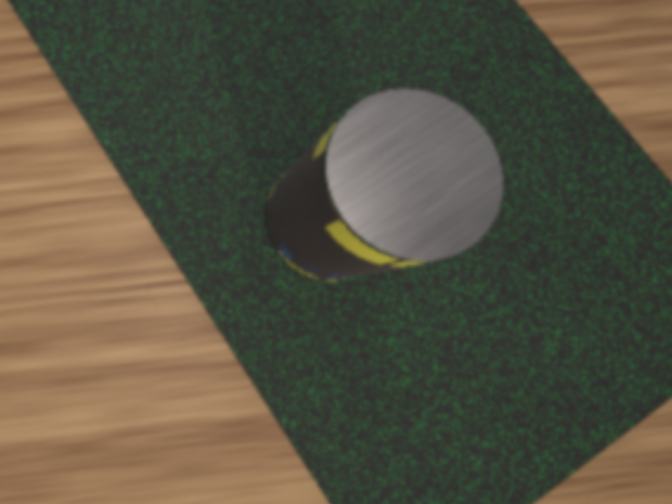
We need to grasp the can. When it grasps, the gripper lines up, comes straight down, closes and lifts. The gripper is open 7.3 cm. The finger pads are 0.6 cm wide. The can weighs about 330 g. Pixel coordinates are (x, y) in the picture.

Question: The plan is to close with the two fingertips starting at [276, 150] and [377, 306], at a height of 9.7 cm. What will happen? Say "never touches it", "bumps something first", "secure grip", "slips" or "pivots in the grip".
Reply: slips
